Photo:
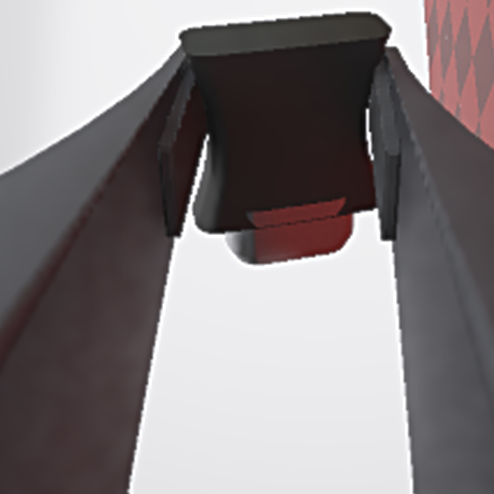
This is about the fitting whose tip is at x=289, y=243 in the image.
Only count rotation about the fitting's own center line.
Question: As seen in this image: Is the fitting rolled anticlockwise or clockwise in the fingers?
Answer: anticlockwise

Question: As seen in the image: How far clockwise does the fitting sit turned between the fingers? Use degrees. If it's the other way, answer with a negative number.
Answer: -16
